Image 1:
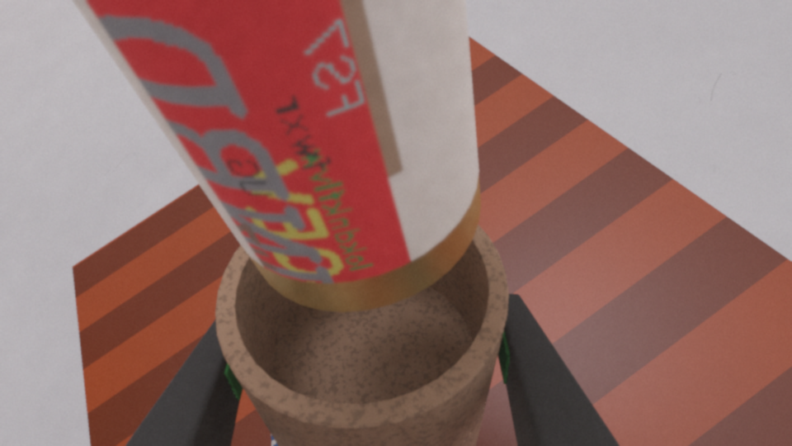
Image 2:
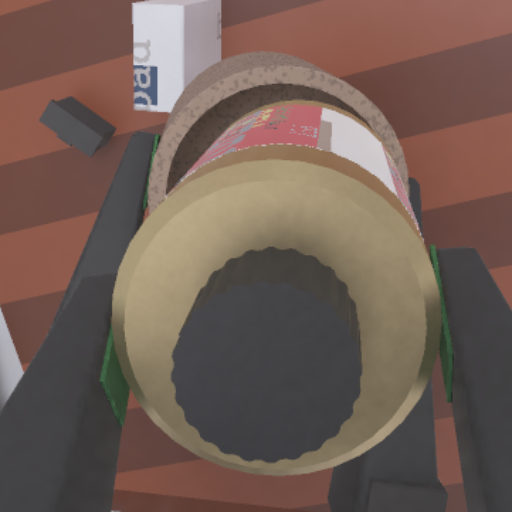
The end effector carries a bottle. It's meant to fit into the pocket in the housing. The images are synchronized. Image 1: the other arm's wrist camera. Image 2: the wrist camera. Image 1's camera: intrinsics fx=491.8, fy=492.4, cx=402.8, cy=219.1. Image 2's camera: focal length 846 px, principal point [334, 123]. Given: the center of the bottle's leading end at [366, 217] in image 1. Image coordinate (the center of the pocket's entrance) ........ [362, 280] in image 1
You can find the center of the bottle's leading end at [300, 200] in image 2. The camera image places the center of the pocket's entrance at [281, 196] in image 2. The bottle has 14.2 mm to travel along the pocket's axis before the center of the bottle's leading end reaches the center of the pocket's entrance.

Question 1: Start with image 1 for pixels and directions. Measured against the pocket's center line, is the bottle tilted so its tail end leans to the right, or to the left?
Left
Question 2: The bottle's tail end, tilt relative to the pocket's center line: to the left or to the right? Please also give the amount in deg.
Left, 9°
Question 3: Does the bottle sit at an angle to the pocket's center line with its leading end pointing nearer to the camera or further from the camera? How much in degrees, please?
Further, 1°
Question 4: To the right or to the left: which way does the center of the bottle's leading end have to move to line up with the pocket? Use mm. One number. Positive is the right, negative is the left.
-2.2
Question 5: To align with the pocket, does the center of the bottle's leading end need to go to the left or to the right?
Left
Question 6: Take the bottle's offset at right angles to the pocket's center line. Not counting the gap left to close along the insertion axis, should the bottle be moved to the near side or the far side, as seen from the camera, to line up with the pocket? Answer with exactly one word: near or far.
near
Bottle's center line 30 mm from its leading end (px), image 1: [312, 62]
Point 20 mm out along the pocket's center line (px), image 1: [351, 205]
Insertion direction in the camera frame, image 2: [-0.15, -0.13, 0.98]
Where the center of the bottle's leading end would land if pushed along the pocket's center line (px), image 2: [292, 184]
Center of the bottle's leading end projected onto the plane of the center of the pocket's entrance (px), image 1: [372, 267]
